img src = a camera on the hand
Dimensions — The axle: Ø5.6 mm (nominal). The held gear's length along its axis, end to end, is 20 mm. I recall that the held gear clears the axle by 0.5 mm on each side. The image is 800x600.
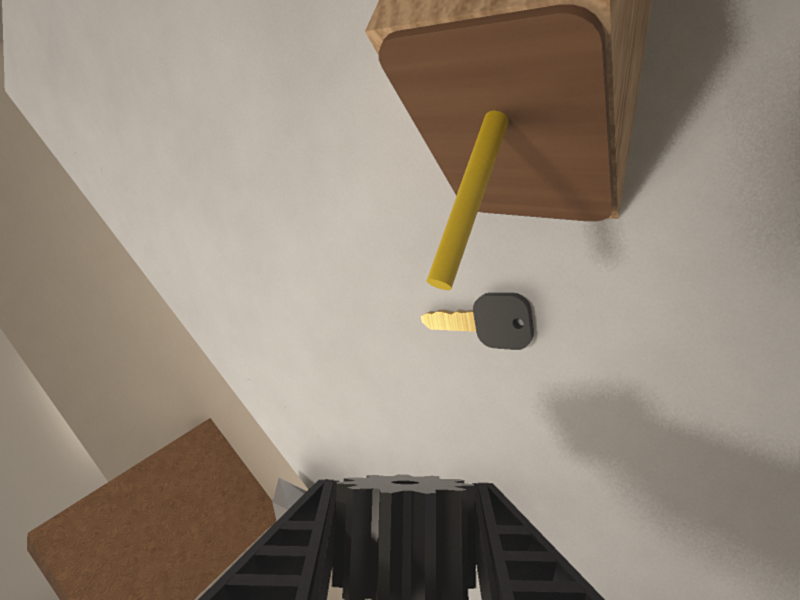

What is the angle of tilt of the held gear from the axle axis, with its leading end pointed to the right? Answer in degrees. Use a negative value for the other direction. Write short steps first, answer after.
Leading end at [405, 482]
20 mm back along its center line: [403, 579]
If it were straight, that would be at [375, 573]
The difference has a component of 29.3 px to the right
At about 4.59 px/mm, that's 29.3 / 4.59 = 6.4 mm
Its tail end leans asin(6.4 / 20) = 19° that way, so its leading end points to the left
Final answer: -19
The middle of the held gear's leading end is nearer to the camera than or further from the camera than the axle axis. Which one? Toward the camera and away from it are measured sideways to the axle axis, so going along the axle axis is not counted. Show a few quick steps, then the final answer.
Leading end at [405, 482], axle at [438, 284]
Gap along the axis ≈ 41.8 mm
Pushed straight on, it lands at [460, 316]
Its miss has a component of 23.3 px further from the camera
Scale that way ≈ 1.12 px/mm
Offset = 23.3 / 1.12 = 20.8 mm
Final answer: Further
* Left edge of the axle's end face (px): [426, 280]
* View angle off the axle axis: 73°
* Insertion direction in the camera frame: [0.34, -0.91, 0.23]
